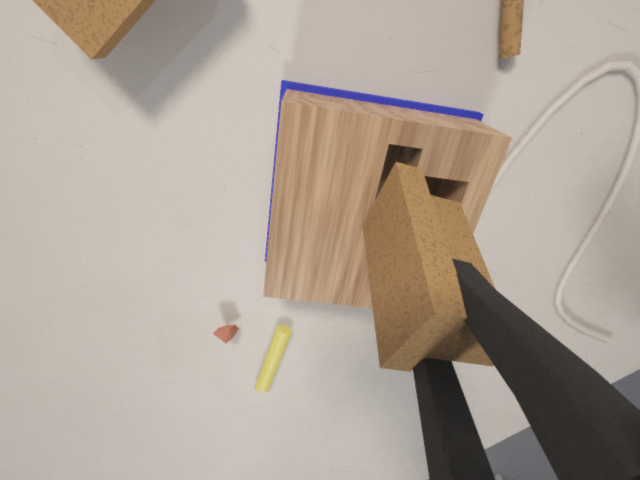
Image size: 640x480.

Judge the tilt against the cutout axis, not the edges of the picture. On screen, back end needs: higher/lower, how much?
Higher, 17°
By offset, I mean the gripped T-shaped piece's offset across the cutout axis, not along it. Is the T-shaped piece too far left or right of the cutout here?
left
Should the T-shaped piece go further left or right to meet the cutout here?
right
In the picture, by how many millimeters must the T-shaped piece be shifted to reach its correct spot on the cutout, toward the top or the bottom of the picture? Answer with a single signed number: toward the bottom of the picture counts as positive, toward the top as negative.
-3.5 mm
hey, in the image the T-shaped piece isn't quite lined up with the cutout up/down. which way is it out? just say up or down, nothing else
down
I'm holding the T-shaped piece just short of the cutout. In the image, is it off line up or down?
down
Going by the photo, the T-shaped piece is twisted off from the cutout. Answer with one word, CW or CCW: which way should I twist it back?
CCW
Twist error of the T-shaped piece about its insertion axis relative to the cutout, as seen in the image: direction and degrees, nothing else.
clockwise 8°
